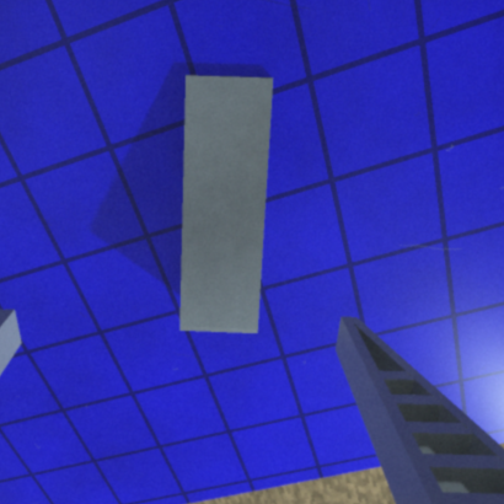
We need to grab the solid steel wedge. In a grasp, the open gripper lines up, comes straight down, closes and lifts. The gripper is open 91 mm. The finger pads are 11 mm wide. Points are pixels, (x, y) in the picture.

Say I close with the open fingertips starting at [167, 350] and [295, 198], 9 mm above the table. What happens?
A finger catches its edge, and pushes it aside.
